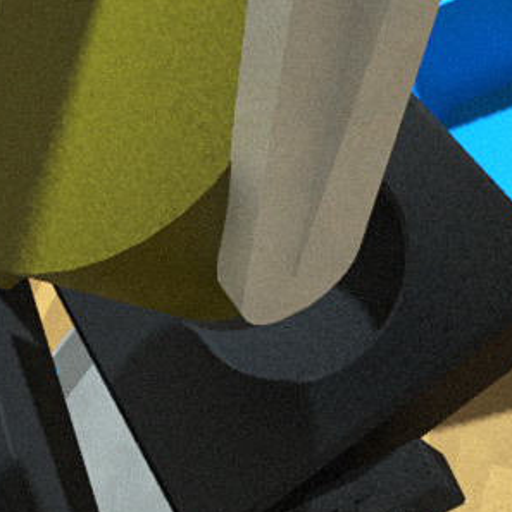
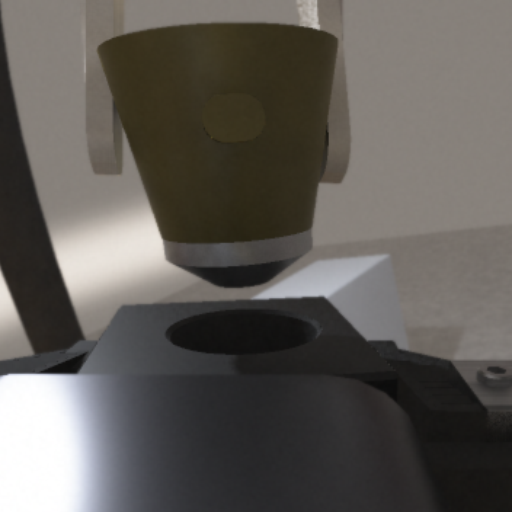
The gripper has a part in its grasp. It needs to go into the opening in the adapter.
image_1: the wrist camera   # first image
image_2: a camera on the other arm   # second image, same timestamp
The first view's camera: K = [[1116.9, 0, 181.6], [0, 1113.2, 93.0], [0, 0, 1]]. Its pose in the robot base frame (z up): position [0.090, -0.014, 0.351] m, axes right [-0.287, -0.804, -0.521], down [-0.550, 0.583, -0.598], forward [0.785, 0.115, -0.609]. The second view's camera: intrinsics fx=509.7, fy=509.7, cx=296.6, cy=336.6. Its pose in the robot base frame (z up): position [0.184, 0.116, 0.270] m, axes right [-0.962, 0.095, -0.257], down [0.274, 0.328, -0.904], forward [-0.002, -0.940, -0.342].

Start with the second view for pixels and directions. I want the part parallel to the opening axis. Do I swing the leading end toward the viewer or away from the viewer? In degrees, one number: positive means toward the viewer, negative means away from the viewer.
2

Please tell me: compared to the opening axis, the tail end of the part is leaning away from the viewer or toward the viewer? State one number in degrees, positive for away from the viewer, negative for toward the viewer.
-2

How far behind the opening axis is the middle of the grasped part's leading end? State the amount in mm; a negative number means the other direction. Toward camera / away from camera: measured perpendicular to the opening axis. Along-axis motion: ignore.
1

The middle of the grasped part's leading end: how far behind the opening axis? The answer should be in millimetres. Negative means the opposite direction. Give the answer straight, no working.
1

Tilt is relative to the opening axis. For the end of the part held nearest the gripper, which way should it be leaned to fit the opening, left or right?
right

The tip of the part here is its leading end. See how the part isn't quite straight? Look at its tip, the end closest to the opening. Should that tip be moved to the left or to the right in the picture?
Left

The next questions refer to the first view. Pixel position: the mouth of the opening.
(286, 260)

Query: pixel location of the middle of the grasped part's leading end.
(262, 229)

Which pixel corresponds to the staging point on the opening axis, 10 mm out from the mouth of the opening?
(261, 234)

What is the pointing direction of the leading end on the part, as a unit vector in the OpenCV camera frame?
[0.46, 0.47, 0.75]

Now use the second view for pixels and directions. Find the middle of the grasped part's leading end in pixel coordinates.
(242, 280)

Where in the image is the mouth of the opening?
(244, 328)

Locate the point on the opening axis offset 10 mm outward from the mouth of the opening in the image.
(243, 284)

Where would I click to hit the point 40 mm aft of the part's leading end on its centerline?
(223, 79)

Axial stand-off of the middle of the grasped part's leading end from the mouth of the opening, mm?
11 mm

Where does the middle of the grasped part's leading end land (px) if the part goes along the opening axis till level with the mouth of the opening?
(244, 327)

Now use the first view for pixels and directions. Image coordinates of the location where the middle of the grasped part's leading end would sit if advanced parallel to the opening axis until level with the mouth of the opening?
(289, 257)

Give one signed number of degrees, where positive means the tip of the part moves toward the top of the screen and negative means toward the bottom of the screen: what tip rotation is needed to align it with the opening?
2

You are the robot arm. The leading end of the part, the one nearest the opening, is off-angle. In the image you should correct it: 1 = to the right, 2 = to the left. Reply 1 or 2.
2

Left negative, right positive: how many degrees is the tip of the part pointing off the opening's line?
3°
